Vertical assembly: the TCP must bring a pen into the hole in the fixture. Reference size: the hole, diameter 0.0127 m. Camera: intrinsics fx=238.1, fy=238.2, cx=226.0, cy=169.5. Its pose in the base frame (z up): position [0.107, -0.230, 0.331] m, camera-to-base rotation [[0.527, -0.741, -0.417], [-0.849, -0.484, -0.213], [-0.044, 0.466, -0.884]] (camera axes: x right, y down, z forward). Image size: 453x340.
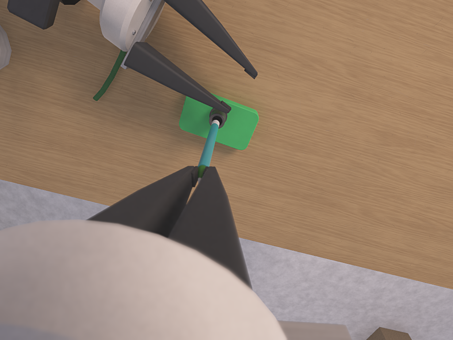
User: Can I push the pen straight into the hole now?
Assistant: Yes. It's lined up and straight, so slide it straight in.

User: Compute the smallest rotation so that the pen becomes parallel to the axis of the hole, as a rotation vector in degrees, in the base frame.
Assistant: [0, 0, 0]

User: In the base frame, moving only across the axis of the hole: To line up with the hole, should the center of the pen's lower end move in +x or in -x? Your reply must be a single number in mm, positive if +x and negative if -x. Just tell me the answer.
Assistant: +0.5

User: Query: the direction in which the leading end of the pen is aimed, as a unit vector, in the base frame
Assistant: [0.00, 0.00, -1.00]

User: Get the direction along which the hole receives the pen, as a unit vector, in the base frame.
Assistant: [0.00, 0.00, -1.00]
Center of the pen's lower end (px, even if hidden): (215, 123)
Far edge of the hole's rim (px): (215, 126)
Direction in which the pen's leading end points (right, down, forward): [0.04, -0.47, 0.88]

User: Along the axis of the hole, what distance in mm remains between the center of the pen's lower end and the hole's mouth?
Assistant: Can't tell exactly at this size: roughly 0 to 17 mm. A closer look would help.
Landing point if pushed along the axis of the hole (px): (216, 121)
